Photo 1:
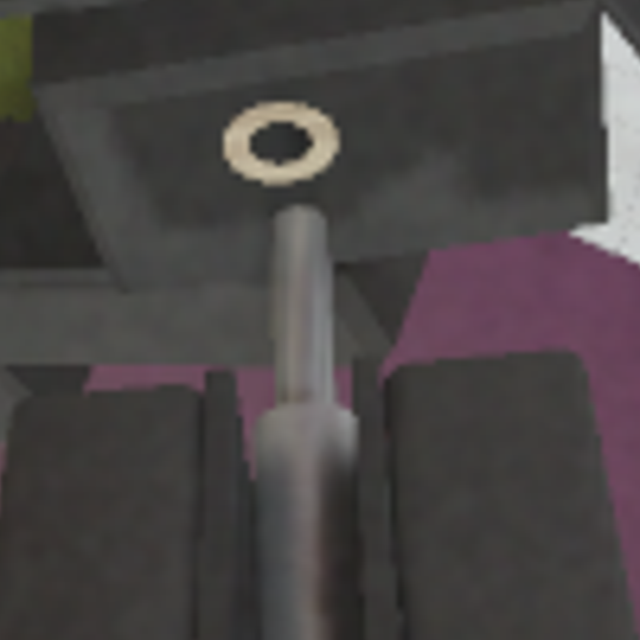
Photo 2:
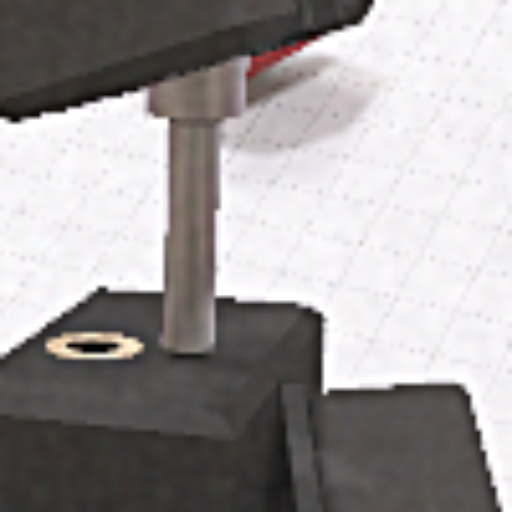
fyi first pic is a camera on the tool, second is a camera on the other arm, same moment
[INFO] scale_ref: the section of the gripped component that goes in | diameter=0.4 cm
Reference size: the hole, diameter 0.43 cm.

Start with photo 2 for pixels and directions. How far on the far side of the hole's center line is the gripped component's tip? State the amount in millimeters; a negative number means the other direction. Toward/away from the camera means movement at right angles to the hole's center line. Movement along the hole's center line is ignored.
-2
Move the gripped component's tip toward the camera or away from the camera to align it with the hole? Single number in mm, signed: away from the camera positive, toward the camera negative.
2
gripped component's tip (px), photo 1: (297, 218)
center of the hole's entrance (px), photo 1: (280, 143)
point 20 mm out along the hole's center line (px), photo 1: (291, 390)
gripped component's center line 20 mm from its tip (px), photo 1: (307, 458)
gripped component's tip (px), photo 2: (187, 353)
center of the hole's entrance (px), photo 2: (94, 346)
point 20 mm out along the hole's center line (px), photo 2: (96, 82)
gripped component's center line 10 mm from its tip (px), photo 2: (191, 223)
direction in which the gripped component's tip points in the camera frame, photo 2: [-0.01, 0.91, 0.42]
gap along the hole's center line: 0 mm
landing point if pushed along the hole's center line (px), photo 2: (187, 355)
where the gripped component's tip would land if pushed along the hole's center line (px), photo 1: (297, 216)
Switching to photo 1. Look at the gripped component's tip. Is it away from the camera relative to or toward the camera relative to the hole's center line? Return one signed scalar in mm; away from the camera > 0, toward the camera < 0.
8
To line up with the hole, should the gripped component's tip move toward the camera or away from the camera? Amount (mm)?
toward, 8 mm
